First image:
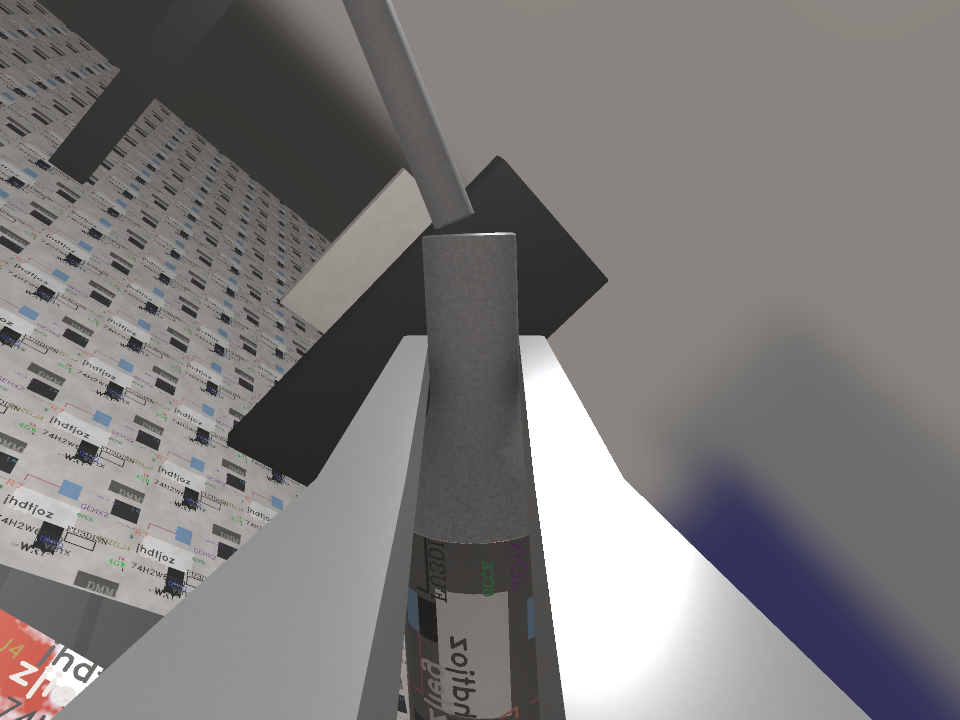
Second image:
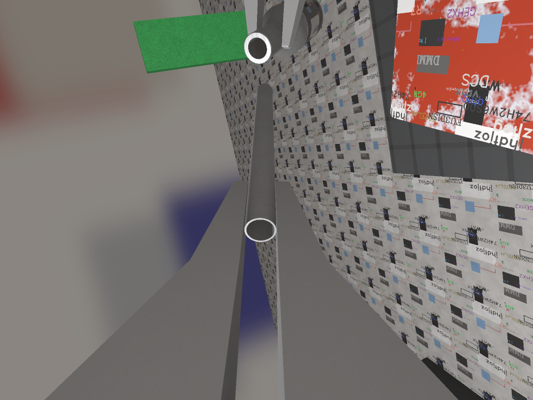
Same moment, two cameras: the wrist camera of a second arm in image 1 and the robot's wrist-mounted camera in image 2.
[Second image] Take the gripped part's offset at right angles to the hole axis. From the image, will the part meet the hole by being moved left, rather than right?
Yes
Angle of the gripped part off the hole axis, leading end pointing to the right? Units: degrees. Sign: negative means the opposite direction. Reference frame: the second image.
-20
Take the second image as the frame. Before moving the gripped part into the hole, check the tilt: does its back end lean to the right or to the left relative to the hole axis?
Right
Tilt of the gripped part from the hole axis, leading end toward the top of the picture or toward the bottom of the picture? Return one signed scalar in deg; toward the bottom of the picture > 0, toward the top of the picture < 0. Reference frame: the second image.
2
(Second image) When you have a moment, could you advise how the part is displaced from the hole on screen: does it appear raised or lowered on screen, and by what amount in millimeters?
Lowered, 24 mm
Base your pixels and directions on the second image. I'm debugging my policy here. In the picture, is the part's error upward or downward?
Downward
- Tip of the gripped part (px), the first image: [454, 221]
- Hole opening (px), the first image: [469, 234]
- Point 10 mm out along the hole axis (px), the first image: [466, 180]
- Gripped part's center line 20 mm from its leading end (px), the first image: [421, 137]
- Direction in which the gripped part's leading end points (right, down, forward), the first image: [0.37, 0.91, 0.17]
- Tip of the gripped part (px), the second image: [264, 91]
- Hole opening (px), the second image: [257, 48]
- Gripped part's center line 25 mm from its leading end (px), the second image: [264, 105]
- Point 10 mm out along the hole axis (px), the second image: [251, 52]
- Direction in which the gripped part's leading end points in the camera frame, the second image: [0.00, -0.59, 0.81]
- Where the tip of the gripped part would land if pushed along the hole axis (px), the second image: [266, 89]
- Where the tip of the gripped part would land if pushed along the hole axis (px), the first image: [455, 237]
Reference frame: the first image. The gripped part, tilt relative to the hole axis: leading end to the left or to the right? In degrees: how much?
20° right
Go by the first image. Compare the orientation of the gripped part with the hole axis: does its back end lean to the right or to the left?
Left
